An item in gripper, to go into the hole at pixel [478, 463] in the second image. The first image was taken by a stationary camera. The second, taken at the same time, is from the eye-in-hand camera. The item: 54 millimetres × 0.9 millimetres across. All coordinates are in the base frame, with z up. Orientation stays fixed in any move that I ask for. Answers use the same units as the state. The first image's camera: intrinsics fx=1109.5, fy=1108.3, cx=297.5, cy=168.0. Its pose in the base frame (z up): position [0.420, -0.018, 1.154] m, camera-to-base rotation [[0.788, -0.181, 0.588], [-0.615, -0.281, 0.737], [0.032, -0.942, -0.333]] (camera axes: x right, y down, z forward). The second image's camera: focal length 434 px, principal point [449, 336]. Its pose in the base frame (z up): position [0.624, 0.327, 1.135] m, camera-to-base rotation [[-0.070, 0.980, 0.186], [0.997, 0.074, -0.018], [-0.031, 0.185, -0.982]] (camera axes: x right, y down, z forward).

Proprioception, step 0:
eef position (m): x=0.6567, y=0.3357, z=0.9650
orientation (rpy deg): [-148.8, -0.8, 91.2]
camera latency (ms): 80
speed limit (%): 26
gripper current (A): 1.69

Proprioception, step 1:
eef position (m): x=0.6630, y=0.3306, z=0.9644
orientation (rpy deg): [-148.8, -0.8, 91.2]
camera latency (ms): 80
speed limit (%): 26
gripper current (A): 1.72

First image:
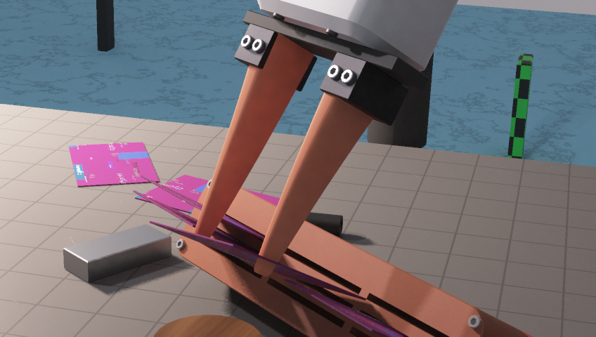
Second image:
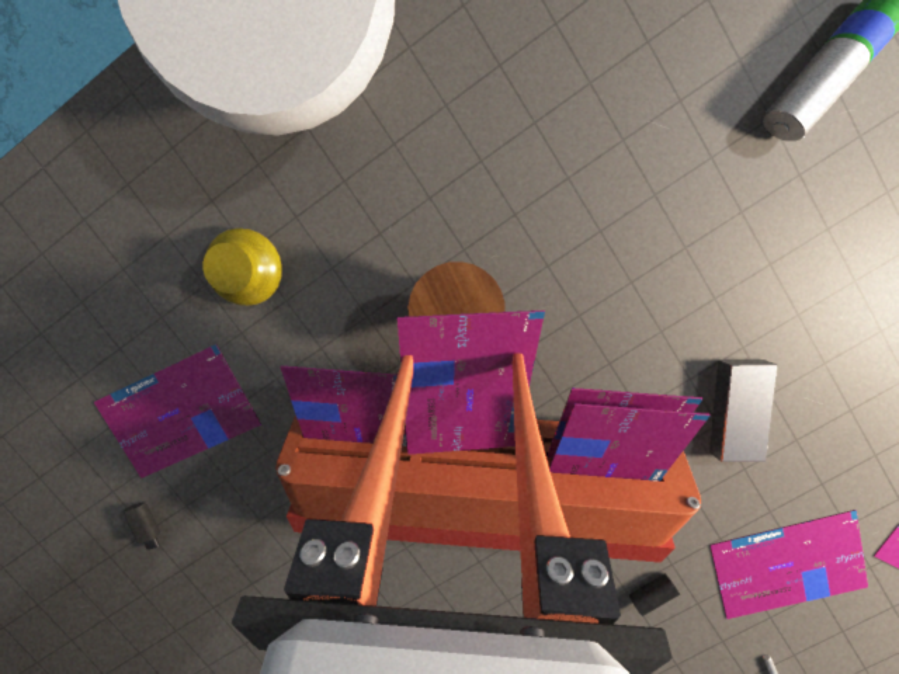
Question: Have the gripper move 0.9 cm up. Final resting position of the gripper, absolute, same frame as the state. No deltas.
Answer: x=0.6630, y=0.3306, z=0.9734
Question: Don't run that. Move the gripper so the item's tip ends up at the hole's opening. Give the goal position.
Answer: x=0.6678, y=0.3385, z=0.9686
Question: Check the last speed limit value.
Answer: 26%
